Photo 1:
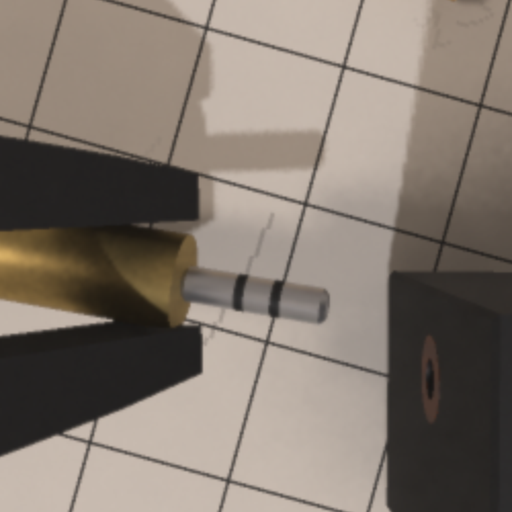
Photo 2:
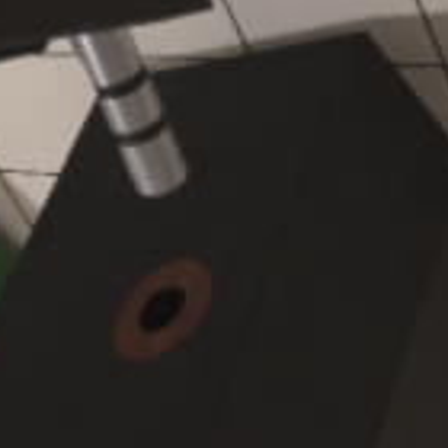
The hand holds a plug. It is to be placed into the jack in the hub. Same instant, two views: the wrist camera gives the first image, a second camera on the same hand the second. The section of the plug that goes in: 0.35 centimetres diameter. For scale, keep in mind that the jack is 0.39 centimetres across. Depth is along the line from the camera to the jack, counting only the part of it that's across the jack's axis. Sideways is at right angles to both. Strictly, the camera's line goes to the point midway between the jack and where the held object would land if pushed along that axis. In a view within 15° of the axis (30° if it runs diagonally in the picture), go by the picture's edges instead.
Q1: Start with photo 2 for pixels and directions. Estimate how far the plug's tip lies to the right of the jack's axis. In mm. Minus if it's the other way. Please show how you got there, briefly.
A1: Tip at (165, 185), jack at (162, 309)
Gap along the axis ≈ 9.2 mm
Pushed straight in, it lands at (244, 274)
Its miss has a component of 84.4 px to the right
Scale that way ≈ 15.17 px/mm
Offset = 84.4 / 15.17 = 5.6 mm
Final answer: 5.6

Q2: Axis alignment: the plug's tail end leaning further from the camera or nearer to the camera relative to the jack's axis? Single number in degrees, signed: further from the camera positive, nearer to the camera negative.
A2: 3

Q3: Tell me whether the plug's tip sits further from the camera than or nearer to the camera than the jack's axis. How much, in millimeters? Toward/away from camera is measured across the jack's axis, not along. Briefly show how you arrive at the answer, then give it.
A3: Photo 2: tip at (165, 185), jack at (162, 309)
Photo 1: tip at (327, 307), jack at (430, 379)
Let g be the gap along the axis, d the offset away from photo 2's camera, and s the offset to the right in photo 2
s ≈ 5.6 mm
In photo 2 it looks 5.4 mm out along the axis: 0.82 g + 0.58 d - 0.01 s = 5.4
In photo 1 it looks -6.5 mm across the axis (down is positive): 0.7 d - 0.72 s = -6.5
Solving: g = 9.1 mm, d = -3.5 mm
Final answer: Nearer, 3.5 mm
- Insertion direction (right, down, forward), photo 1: [1.00, 0.01, 0.02]
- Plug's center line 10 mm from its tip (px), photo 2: (110, 53)
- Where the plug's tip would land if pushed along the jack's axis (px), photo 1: (426, 308)
